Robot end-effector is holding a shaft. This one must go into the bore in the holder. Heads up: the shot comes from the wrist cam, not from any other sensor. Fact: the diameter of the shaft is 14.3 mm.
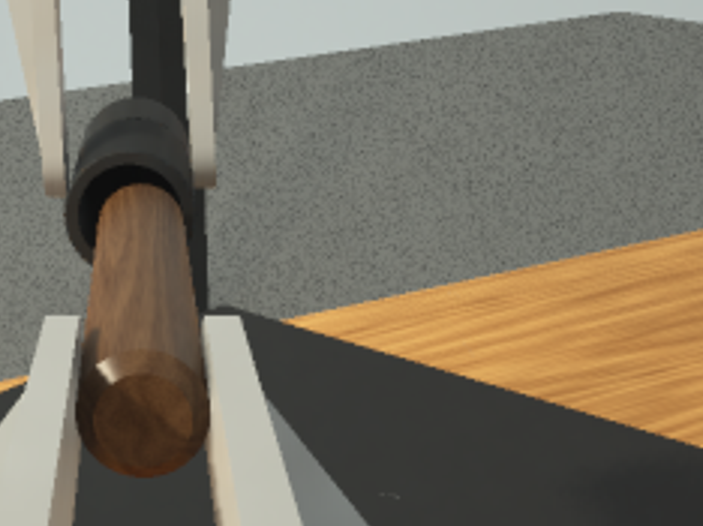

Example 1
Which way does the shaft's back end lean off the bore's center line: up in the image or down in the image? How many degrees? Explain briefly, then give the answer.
Tip at x=140, y=223
50 mm back along its center line: x=141, y=302
If it were straight, that would be at x=136, y=309
The difference has a component of 6.8 px up in the image
At about 7.06 px/mm, that's 6.8 / 7.06 = 1.0 mm
Its back end leans asin(1.0 / 50) = 1° that way, so its tip points down in the image
So: Up, 1 degree

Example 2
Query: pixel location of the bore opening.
x=129, y=215

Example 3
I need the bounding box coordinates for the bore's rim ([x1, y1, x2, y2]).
[77, 164, 181, 265]

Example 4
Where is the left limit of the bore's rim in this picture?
x=77, y=214

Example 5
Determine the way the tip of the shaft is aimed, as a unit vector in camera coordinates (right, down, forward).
[0.08, -0.21, 0.97]

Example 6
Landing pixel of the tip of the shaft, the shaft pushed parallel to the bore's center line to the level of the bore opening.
x=141, y=219

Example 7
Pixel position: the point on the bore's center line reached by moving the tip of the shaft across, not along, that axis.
x=129, y=218
